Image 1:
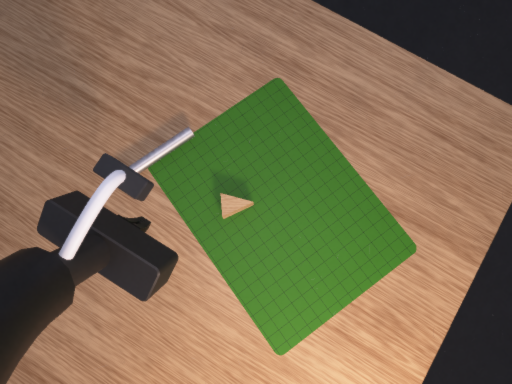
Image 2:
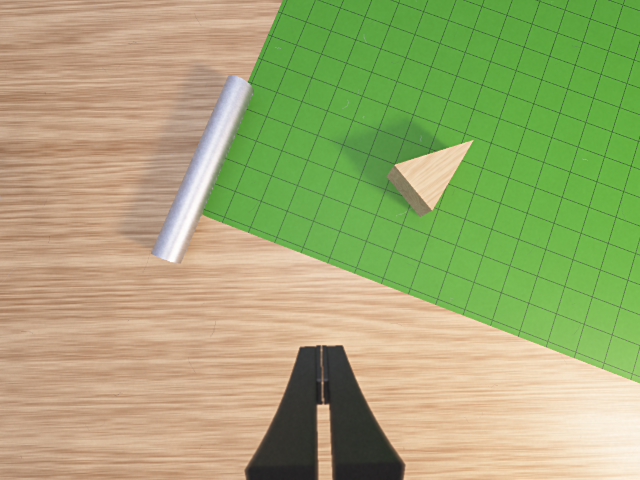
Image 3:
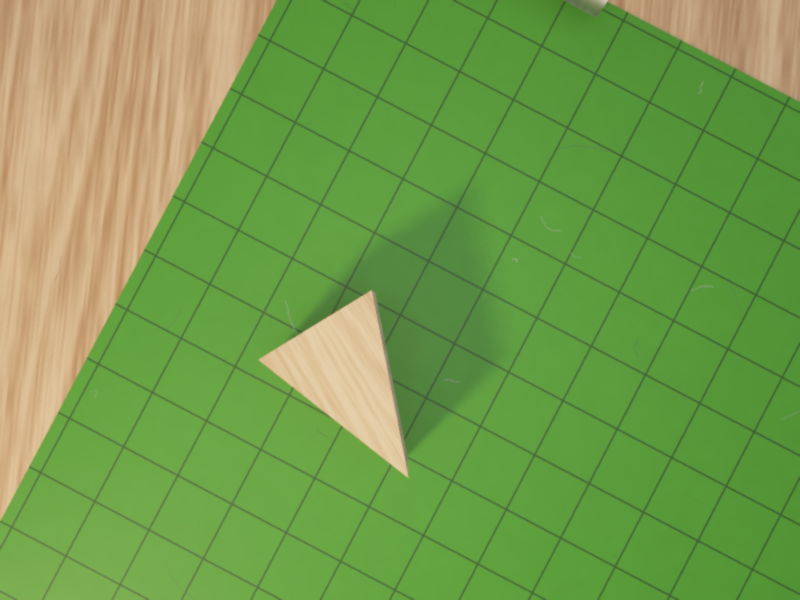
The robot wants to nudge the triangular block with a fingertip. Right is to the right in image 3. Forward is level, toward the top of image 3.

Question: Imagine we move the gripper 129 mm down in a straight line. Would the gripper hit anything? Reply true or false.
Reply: true
